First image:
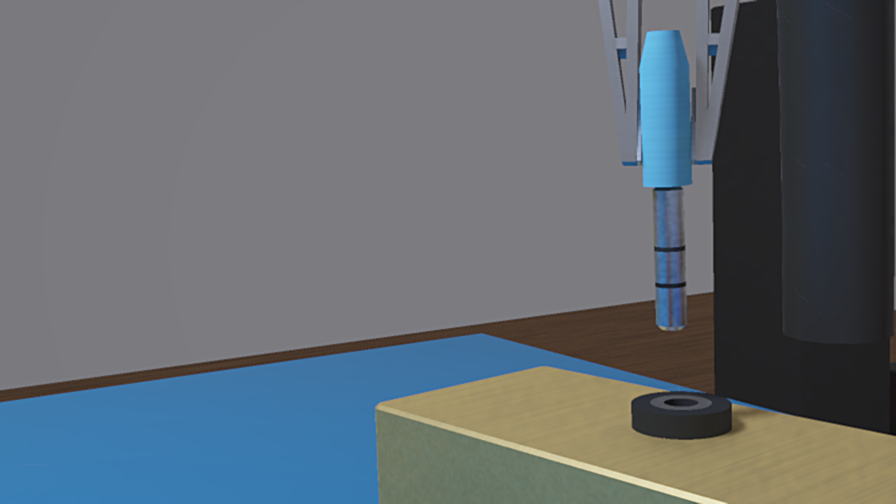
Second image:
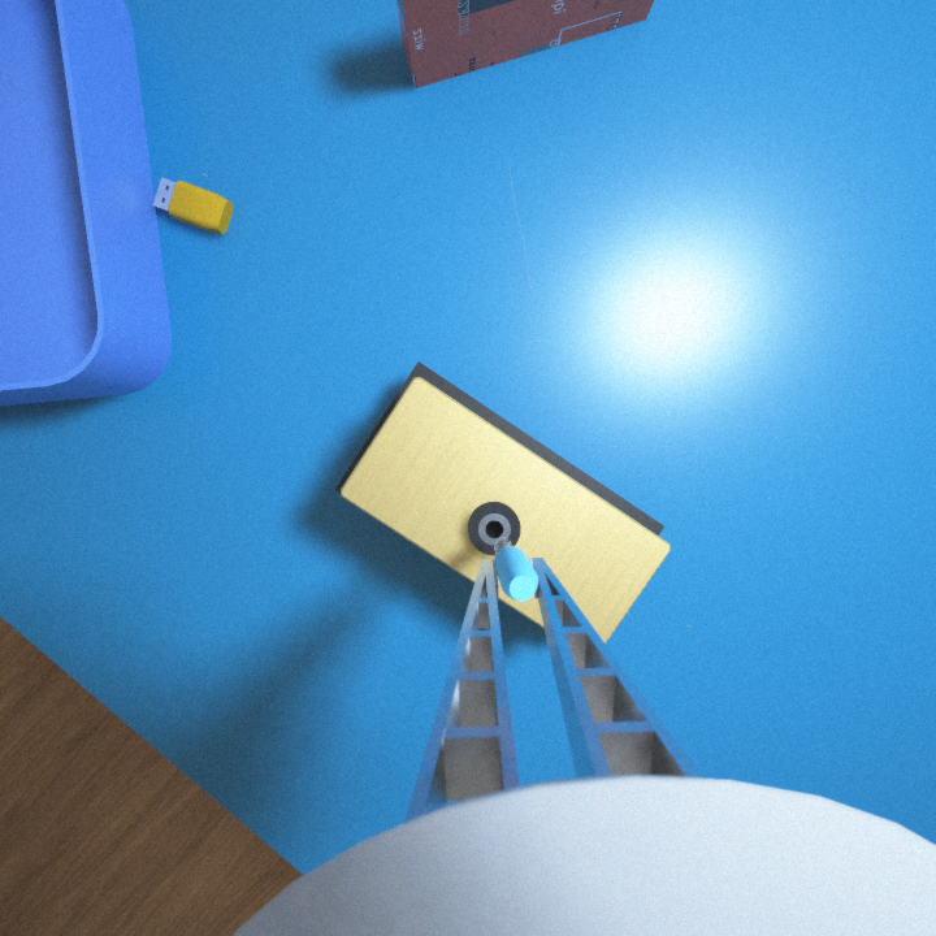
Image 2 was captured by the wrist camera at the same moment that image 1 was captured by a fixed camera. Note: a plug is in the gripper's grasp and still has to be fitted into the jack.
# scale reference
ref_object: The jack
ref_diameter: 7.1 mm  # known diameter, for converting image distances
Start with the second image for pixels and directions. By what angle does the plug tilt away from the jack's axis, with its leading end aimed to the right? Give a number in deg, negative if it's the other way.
-1

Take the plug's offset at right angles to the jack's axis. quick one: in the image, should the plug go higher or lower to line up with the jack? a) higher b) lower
a

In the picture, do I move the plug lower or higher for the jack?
Move it higher in the picture.

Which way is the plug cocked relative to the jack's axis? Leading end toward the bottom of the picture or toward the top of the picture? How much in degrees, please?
2 degrees down

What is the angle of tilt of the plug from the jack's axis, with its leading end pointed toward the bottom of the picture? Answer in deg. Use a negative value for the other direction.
2
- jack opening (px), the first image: [681, 402]
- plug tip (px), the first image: [671, 328]
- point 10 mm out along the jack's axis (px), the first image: [680, 355]
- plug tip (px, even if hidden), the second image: [502, 545]
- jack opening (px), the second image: [494, 529]
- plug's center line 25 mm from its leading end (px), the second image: [508, 559]
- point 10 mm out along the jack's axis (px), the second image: [496, 534]
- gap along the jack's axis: 15.0 mm
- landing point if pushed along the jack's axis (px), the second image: [499, 536]
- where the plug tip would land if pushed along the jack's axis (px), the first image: [672, 398]
